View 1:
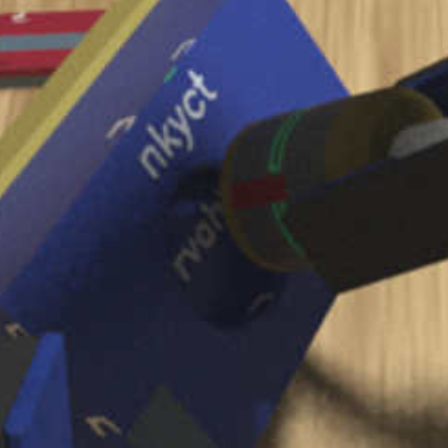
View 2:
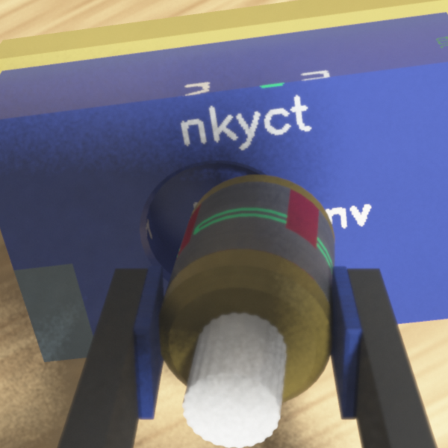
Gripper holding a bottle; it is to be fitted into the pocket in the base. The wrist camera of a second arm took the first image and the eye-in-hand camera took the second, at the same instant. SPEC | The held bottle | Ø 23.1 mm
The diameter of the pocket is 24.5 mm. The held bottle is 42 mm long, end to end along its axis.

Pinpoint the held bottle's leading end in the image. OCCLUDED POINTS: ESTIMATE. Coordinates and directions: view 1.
(270, 196)

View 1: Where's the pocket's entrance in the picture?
(229, 245)

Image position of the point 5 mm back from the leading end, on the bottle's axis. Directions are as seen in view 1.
(292, 192)

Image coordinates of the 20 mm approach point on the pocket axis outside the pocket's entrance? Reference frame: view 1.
(328, 224)

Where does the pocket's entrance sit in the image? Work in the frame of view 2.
(219, 232)

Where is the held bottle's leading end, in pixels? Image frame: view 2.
(261, 235)

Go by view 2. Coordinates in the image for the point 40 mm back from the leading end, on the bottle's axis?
(232, 401)

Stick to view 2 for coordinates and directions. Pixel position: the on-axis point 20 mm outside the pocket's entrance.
(215, 301)

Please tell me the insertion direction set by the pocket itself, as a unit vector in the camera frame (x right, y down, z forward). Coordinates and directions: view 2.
[0.00, -0.54, 0.84]

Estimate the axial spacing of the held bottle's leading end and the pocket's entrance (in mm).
6 mm

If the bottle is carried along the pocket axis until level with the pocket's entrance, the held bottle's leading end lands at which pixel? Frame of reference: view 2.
(261, 216)

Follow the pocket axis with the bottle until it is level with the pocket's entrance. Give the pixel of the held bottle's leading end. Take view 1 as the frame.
(241, 203)

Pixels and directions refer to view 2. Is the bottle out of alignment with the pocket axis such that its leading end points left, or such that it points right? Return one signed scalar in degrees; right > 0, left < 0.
+6

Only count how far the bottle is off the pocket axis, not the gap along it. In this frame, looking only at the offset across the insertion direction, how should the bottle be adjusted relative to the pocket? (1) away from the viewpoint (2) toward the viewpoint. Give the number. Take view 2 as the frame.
1

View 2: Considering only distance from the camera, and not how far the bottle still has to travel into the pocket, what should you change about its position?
Move it farther from the camera

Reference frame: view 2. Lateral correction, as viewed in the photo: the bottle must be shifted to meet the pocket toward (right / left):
Left
